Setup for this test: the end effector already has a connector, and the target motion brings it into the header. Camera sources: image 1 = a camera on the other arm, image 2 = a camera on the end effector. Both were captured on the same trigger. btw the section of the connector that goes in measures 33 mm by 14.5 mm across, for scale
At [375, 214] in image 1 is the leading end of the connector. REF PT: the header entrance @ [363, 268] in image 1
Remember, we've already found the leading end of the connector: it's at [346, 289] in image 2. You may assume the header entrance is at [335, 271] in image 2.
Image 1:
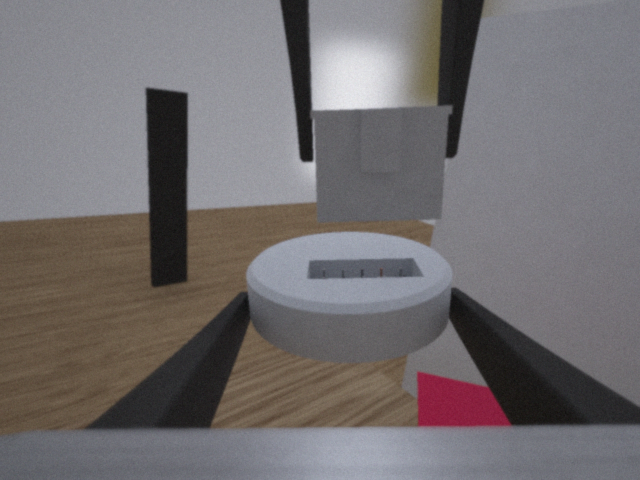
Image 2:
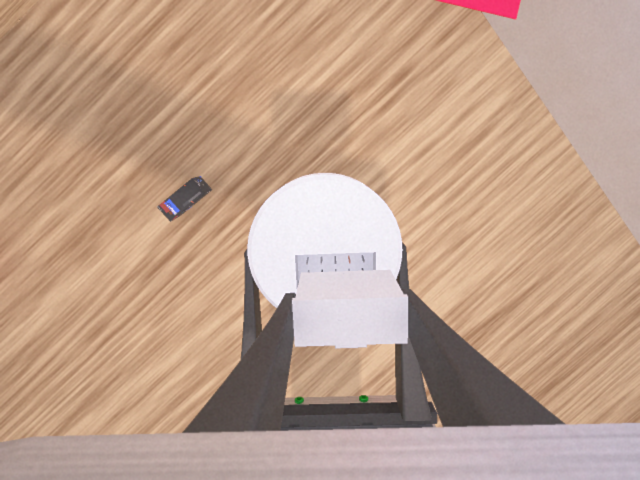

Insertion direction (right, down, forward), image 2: [0.02, -0.22, 0.98]
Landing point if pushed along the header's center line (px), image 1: [375, 270]
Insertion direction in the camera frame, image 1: [0.03, 0.95, 0.31]
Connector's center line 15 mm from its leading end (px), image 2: [348, 304]

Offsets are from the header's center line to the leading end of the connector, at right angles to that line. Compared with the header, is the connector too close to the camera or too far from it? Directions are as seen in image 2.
Too far

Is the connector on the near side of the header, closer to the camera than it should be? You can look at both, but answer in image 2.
No
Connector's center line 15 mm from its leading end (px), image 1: [376, 161]
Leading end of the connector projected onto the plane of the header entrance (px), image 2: [344, 275]
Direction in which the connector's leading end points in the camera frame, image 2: [0.02, -0.22, 0.98]
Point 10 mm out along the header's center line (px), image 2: [336, 278]
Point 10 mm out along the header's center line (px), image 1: [363, 236]
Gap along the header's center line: 17 mm
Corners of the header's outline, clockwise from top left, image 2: [294, 255], [375, 252], [376, 286], [296, 289]
